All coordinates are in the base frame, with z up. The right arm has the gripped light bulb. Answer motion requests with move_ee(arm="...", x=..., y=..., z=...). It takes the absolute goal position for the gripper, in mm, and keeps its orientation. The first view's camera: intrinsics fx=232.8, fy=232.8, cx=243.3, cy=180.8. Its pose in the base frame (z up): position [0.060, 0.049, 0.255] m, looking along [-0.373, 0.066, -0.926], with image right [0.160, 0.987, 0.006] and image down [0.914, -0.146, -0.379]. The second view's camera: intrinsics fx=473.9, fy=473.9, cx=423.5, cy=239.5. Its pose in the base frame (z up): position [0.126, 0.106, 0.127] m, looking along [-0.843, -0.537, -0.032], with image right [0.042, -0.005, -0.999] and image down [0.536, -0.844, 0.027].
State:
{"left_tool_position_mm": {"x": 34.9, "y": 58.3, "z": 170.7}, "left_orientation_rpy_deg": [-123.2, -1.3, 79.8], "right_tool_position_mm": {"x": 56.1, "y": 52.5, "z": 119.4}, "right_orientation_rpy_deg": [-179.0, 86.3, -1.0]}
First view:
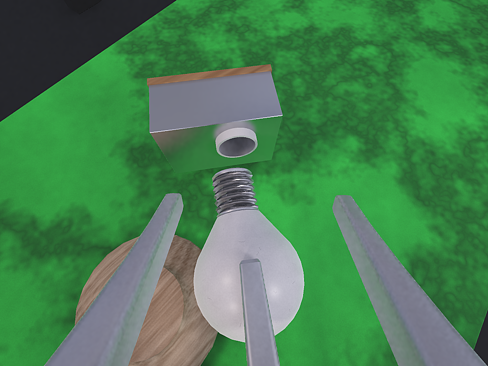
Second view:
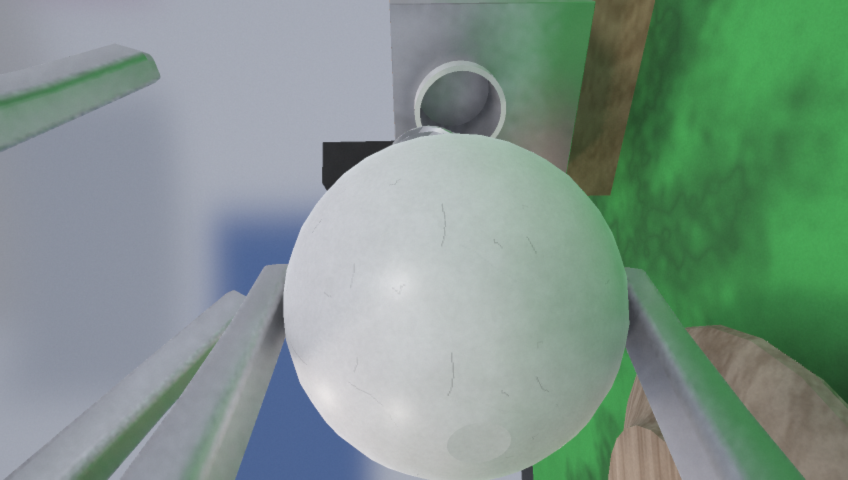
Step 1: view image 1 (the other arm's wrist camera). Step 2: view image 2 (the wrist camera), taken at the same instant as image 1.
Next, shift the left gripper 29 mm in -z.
move_ee(arm="left", x=34.9, y=58.3, z=141.7)
